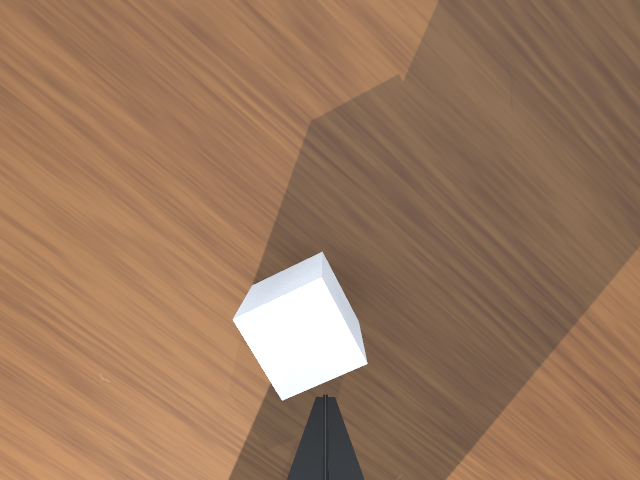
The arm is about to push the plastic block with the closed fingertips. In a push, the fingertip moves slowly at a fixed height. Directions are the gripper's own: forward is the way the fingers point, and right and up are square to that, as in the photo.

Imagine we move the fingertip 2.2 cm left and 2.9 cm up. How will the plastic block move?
It slides, and turns clockwise by about 50° (seen from above).
